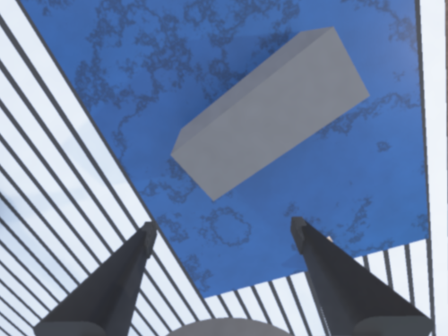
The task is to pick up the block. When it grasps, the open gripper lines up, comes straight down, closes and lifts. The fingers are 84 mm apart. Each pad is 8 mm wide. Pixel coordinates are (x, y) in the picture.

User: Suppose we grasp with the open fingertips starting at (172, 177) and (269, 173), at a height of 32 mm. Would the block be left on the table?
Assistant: Yes
